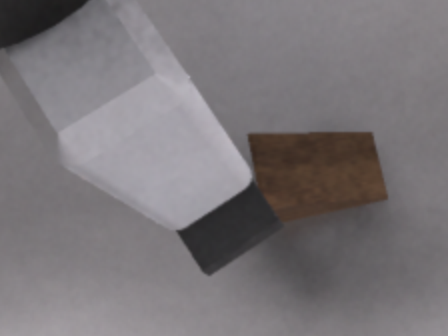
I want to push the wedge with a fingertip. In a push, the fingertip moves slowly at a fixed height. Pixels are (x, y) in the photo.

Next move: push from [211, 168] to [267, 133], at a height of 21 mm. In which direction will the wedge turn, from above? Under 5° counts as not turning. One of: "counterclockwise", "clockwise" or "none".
clockwise
